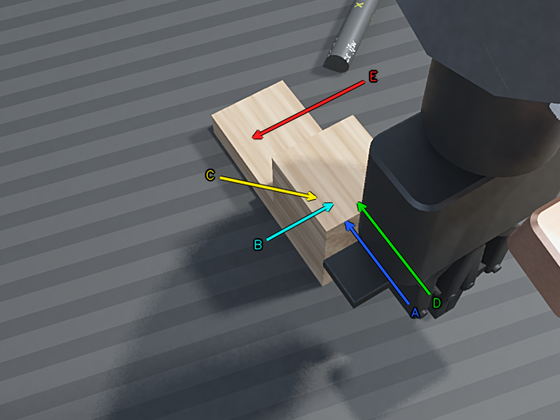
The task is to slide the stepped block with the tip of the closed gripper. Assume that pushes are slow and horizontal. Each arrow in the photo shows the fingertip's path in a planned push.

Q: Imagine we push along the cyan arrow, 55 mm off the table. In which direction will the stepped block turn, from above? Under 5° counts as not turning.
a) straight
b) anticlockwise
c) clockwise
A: b
